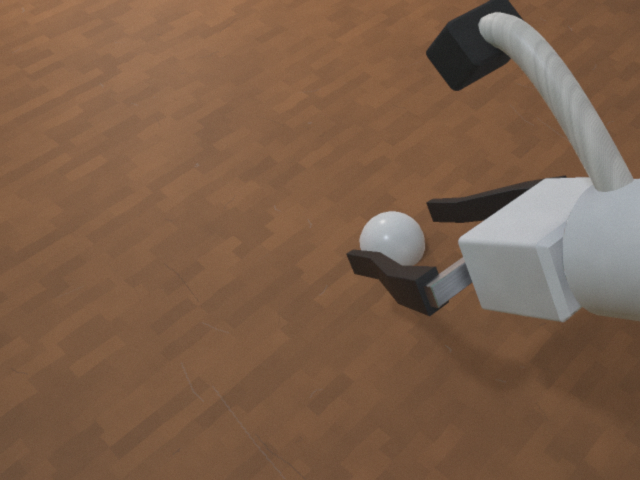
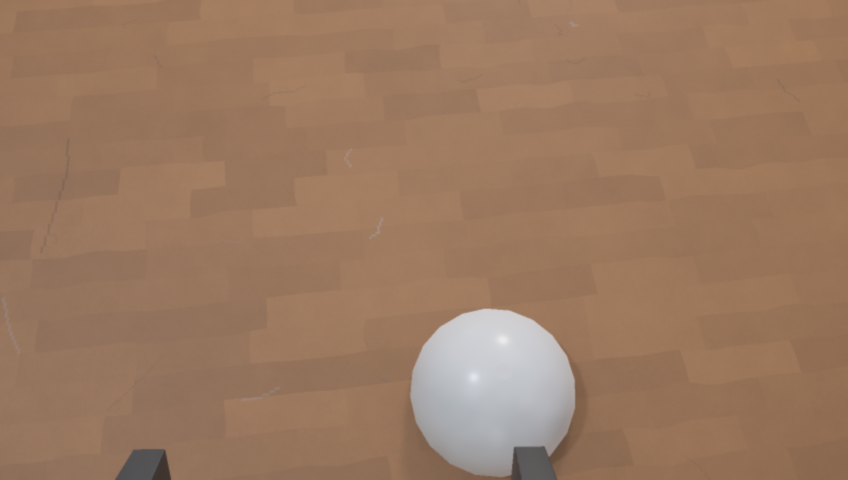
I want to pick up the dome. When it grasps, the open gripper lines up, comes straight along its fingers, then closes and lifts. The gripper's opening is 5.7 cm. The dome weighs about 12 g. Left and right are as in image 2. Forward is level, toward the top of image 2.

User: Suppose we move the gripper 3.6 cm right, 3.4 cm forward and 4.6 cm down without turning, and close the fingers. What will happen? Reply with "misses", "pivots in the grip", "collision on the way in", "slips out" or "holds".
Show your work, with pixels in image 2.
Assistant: Open fingertips: (395, 351) and (619, 350)
Their height above the table: 1.0 cm
Way in: clear.
The fingers overlap it by 2.0 cm from their tips.
Width at the pads: 3.9 cm
Once gripped, the pads press on it about 15° from head-on.
Weight: about 12 g
Center of mass: (495, 384)
The pads can hold that.
Answer: holds
